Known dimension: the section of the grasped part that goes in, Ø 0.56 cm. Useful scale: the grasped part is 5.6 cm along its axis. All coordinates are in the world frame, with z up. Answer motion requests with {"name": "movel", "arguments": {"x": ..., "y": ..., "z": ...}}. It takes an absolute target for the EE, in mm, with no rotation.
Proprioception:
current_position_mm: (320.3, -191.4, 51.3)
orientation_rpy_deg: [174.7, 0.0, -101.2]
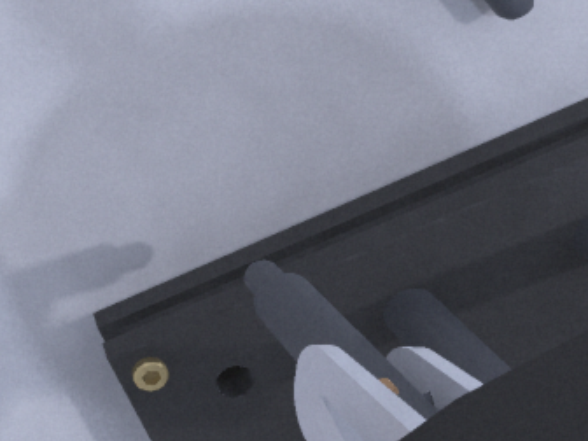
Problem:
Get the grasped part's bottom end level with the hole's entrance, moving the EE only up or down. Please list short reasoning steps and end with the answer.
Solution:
Now at (320.3, -191.4, 51.3)
Move by (0.0, 0.0, -4.1)
x: 320.3 + 0.0 = 320.3
y: -191.4 + 0.0 = -191.4
z: 51.3 - 4.1 = 47.2
So: {"name": "movel", "arguments": {"x": 320.3, "y": -191.4, "z": 47.2}}
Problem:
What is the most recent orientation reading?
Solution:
[174.7, 0.0, -101.2]
